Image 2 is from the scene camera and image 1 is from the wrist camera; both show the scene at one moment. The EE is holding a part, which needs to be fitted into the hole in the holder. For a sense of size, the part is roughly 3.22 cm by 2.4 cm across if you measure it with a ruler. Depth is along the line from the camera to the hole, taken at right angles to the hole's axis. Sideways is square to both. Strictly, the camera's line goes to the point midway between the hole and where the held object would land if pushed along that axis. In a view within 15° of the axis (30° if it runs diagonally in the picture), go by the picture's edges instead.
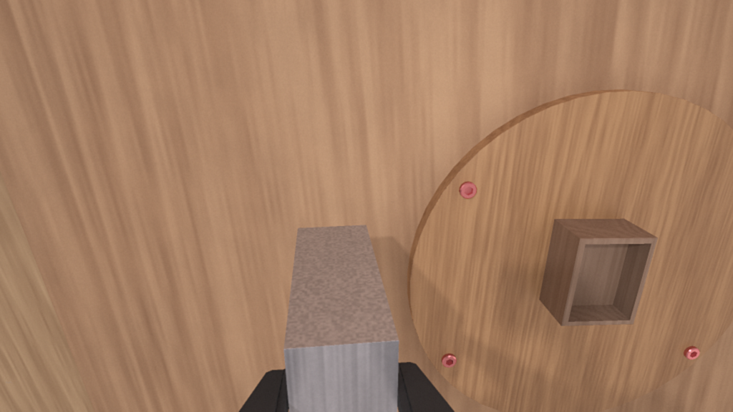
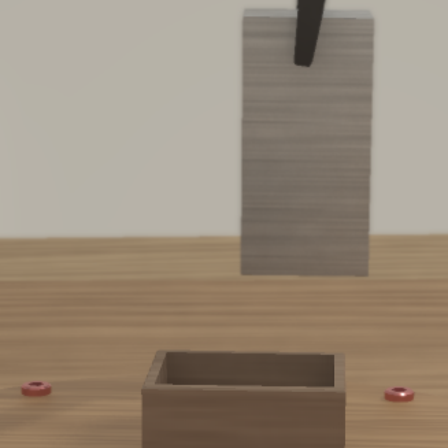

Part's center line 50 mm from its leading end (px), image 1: (340, 360)
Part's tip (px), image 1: (333, 267)
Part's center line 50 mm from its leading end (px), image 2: (306, 70)
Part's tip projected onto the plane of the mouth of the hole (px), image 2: (303, 267)
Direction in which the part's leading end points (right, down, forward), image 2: [-0.02, 0.97, 0.24]
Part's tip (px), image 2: (303, 265)

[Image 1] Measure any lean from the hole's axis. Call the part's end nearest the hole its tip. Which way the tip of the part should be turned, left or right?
It should be turned to the right.
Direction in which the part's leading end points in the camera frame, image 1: [-0.11, -0.34, 0.93]
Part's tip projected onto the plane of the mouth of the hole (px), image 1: (333, 266)
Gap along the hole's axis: 0.6 mm

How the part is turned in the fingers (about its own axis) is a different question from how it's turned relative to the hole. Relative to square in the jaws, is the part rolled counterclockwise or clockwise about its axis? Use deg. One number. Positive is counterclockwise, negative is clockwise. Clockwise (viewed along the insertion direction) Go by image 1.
0

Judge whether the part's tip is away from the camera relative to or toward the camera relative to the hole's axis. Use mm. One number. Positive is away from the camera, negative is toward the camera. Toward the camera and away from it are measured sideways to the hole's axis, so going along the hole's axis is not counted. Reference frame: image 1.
-68.9

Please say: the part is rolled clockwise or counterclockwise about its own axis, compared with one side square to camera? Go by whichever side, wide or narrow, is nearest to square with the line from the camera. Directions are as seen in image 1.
Clockwise
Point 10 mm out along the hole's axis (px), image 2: (247, 320)
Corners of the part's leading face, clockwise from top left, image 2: (242, 254), (364, 255), (368, 276), (240, 275)
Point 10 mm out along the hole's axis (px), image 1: (625, 297)
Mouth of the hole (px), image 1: (608, 283)

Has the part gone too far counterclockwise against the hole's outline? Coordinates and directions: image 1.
Yes
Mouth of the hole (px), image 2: (247, 369)

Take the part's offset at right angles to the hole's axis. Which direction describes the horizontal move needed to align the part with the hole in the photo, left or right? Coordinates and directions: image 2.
Left

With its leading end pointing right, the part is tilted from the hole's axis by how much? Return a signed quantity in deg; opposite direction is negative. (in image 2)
0

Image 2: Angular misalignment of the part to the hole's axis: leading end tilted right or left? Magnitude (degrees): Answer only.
0°
